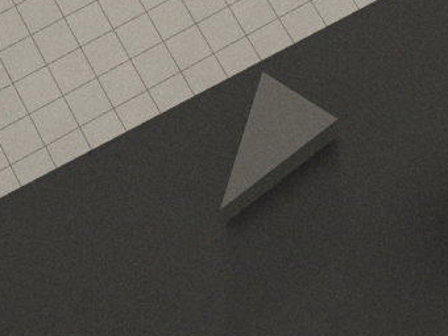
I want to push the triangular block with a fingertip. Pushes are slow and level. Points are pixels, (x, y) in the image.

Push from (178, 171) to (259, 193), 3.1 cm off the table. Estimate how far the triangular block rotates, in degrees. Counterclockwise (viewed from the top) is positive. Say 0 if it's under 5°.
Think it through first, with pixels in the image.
In the image, it goes mostly right.
The center of mass is at (275, 140). Projected to the push's height, it's at (274, 134).
The push's line passes below the center of mass.
Pushing right, below the center of mass, turns it counterclockwise.
Answer: 39
